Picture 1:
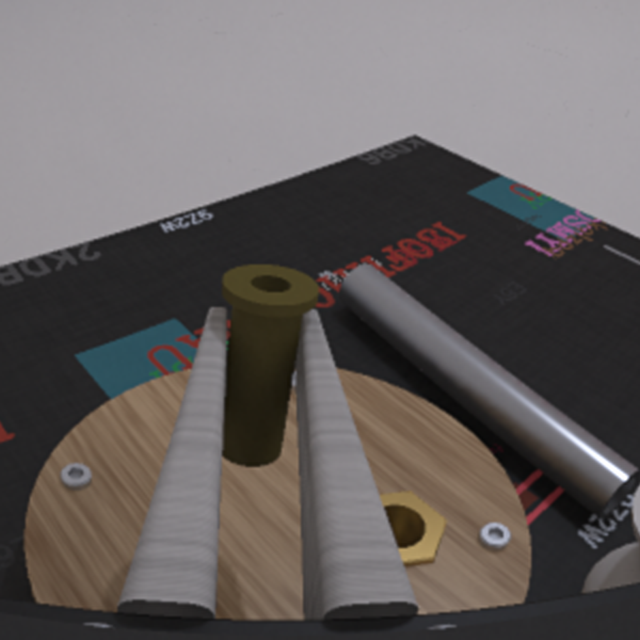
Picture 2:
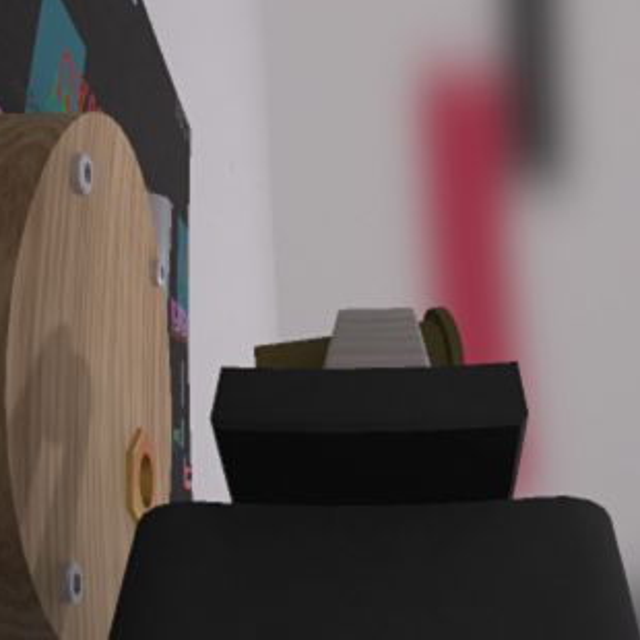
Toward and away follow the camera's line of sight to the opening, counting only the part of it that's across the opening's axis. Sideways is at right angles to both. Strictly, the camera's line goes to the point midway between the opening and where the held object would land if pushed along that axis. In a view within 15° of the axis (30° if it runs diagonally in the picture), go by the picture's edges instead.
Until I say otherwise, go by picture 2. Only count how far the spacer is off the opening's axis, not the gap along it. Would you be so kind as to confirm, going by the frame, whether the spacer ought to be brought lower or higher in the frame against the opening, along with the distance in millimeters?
Lower, 18.6 mm
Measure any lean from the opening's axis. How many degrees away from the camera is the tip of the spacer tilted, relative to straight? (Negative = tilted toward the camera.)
-9°
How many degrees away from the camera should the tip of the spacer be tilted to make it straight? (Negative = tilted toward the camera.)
9°
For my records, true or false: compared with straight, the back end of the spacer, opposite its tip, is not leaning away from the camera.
False
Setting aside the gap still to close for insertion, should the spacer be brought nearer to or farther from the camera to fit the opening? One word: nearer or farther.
farther
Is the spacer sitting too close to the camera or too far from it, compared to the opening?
Too close
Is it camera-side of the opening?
Yes.
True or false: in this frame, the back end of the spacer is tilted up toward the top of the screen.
True
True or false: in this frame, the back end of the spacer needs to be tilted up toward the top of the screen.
False
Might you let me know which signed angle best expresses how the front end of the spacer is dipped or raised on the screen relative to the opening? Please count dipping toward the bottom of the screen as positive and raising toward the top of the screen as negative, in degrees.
+7°
